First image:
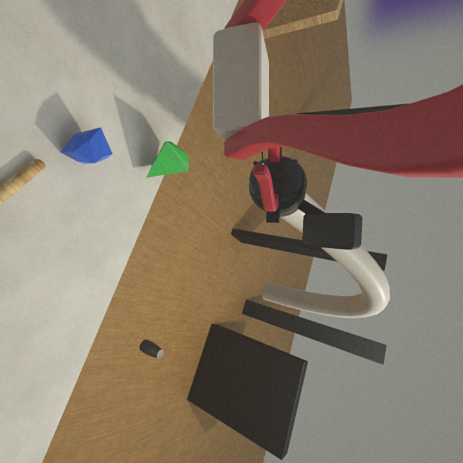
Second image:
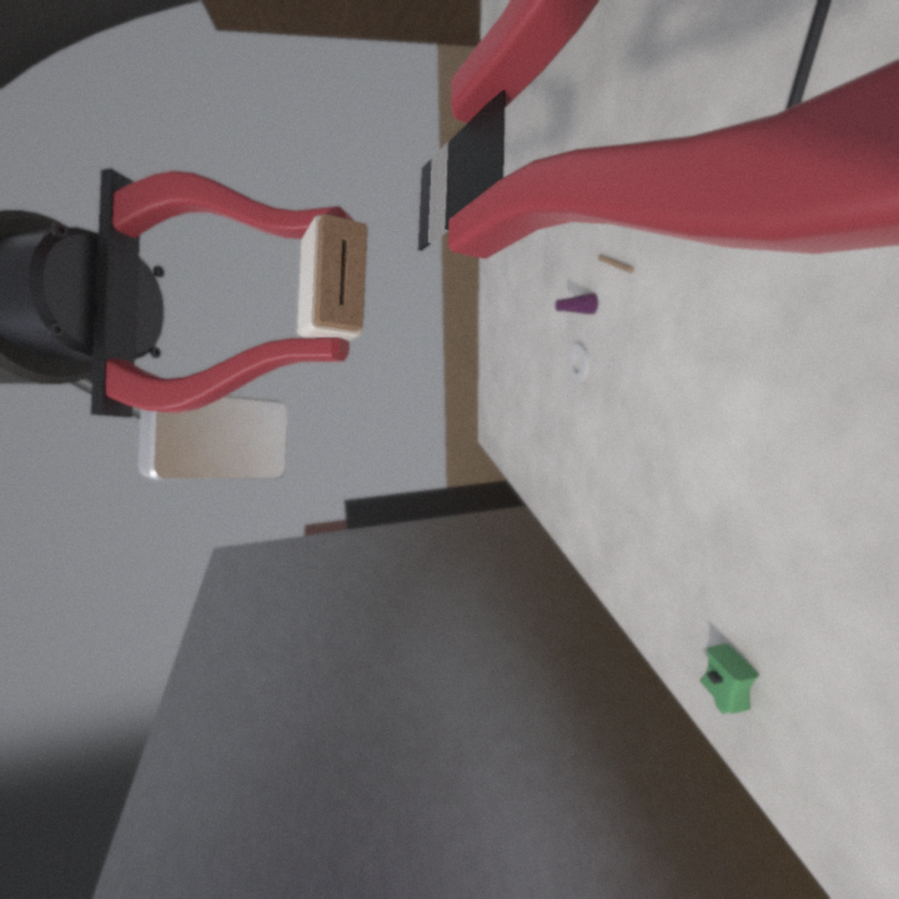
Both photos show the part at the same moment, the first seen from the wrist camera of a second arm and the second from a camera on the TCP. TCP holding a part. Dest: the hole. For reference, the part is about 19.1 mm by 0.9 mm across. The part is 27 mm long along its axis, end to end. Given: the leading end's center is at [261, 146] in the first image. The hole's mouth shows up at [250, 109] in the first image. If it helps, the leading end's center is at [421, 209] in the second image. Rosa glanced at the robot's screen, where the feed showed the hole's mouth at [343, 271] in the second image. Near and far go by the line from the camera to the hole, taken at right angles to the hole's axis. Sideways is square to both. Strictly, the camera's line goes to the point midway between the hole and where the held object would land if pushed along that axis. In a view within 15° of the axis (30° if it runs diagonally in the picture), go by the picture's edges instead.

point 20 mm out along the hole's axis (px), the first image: [258, 127]
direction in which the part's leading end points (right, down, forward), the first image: [-0.14, 0.12, -0.98]
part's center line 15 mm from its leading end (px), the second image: [463, 172]
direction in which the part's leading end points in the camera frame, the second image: [-0.58, 0.09, 0.81]
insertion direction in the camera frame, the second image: [-0.46, -0.03, 0.89]
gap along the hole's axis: 49.1 mm
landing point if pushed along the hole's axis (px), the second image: [354, 273]
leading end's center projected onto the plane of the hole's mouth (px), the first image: [242, 110]

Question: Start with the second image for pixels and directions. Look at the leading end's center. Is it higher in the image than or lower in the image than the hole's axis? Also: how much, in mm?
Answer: lower, 0.1 mm

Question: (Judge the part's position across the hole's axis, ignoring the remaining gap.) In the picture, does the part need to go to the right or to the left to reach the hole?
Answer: It needs to go to the left.

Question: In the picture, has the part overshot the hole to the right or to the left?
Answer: It has overshot to the right.

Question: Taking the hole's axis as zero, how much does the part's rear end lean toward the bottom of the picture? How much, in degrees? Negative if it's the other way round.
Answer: -7

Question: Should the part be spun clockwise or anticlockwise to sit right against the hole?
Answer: anticlockwise

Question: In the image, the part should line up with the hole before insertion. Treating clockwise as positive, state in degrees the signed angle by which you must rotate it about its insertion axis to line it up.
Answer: -4°

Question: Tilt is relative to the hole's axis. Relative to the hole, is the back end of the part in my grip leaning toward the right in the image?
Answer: Yes

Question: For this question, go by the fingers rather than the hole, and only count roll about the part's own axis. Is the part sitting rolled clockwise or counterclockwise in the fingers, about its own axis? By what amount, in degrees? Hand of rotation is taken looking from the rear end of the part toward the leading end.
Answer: clockwise, 6 degrees

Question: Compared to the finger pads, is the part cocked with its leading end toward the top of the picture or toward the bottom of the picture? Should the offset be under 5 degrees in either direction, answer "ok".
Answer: down

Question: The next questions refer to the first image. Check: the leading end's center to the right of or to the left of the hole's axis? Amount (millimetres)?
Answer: left, 3.0 mm

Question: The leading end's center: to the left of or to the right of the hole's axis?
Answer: left
